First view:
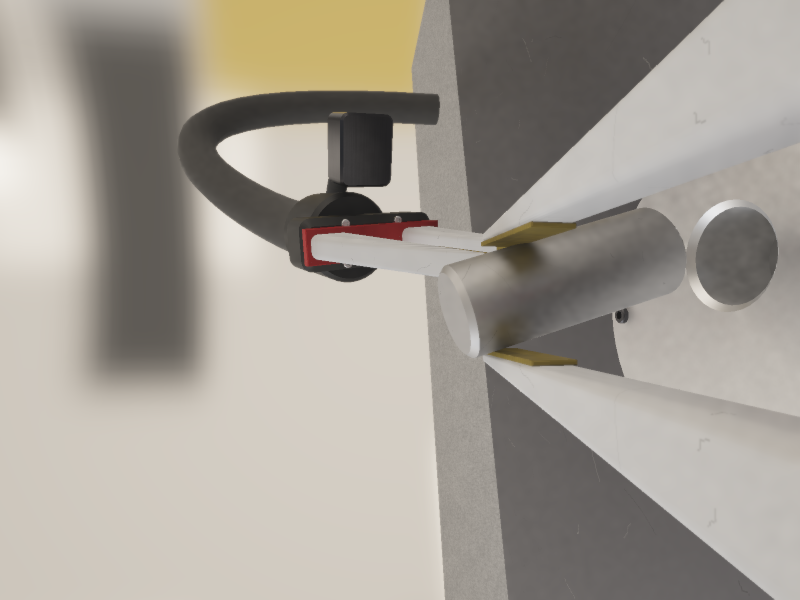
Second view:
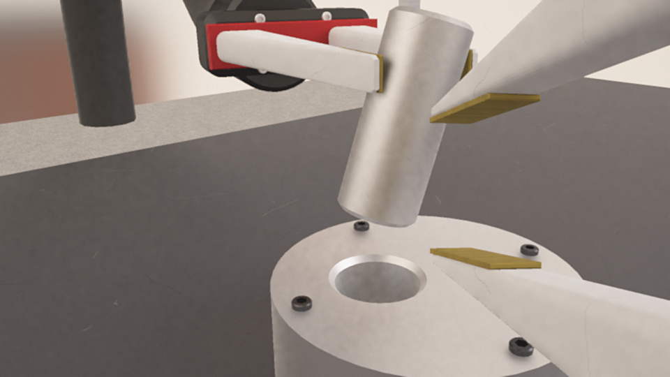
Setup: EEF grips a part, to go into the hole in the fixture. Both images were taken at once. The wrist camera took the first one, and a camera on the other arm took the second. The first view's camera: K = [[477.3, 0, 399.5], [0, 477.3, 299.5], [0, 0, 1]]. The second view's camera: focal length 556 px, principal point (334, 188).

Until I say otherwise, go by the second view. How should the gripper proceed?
Swing the part's back end 15 degrees left and 8 degrees to the near side, pivoting on its leading end. Move the part 0.0011 m right. Then slide it straight in.
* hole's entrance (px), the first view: (726, 256)
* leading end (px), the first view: (655, 250)
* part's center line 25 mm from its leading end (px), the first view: (579, 274)
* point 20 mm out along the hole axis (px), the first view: (665, 255)
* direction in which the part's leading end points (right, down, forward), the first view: [0.95, -0.29, 0.16]
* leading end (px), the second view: (375, 214)
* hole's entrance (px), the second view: (377, 276)
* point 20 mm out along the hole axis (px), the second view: (378, 222)
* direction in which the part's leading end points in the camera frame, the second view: [-0.26, 0.94, 0.22]
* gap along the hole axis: 0.0234 m
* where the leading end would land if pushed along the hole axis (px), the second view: (374, 277)
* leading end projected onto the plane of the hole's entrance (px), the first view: (726, 251)
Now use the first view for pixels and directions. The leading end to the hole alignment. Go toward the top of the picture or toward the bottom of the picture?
down
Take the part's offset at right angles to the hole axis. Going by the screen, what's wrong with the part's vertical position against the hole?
It's high
